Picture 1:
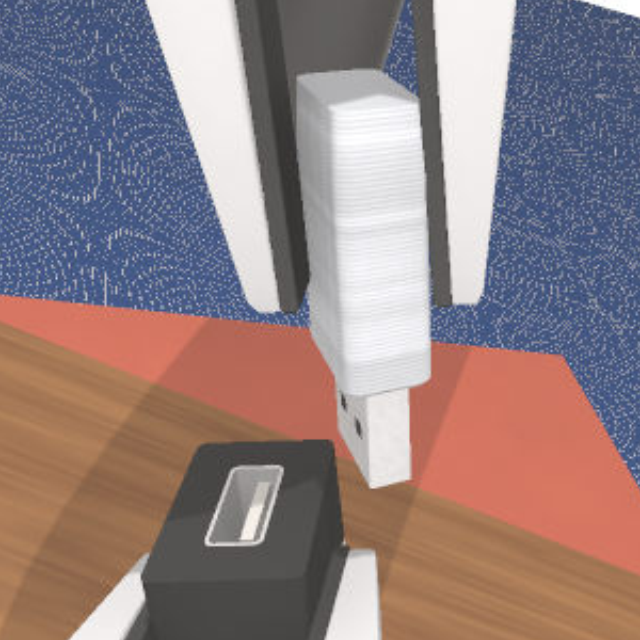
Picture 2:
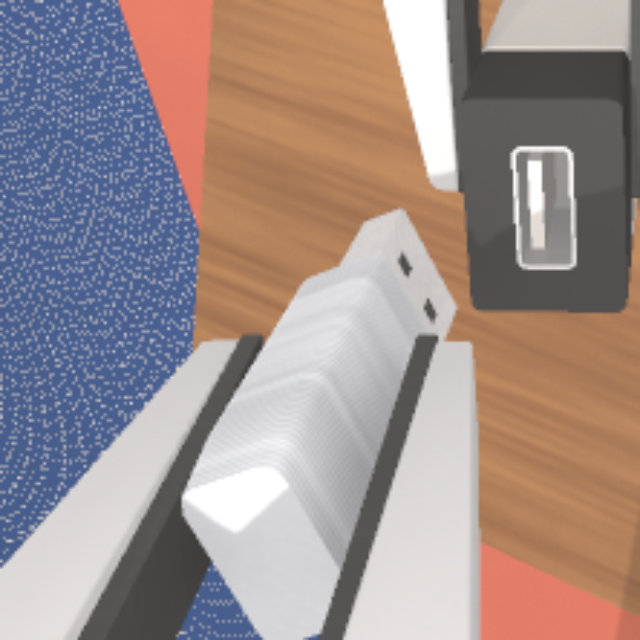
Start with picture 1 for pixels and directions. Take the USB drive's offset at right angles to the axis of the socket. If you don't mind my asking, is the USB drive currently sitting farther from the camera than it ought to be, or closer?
farther
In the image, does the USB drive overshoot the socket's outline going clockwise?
No.
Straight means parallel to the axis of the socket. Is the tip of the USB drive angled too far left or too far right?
Too far left
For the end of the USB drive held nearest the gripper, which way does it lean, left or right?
right
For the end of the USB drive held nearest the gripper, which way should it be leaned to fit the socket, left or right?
left
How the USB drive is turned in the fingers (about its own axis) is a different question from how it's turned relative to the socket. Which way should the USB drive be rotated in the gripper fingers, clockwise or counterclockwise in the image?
Clockwise
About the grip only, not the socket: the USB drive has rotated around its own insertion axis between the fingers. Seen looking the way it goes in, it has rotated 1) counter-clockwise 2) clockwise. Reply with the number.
1
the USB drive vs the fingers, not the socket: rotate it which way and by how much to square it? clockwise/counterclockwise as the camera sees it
clockwise, 23°
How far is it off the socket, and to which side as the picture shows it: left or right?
13.8 mm to the right
